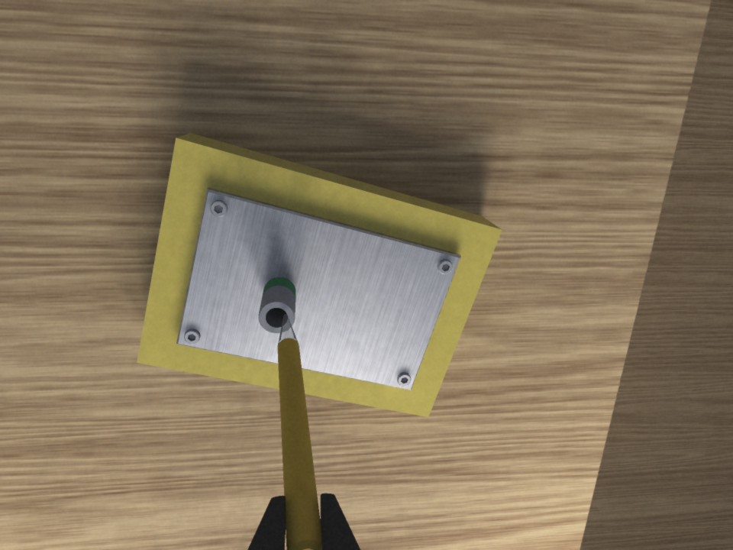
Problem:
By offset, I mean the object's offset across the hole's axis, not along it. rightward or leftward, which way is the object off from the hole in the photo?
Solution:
rightward

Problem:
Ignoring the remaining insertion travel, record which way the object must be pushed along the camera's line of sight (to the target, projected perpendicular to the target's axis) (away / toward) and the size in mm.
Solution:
Away, 2 mm

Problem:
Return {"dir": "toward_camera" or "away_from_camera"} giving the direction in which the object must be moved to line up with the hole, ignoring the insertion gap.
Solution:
{"dir": "away_from_camera"}

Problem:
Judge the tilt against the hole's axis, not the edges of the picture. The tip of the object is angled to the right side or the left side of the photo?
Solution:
It is angled to the left side.

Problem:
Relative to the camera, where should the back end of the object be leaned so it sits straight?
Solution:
Toward the camera
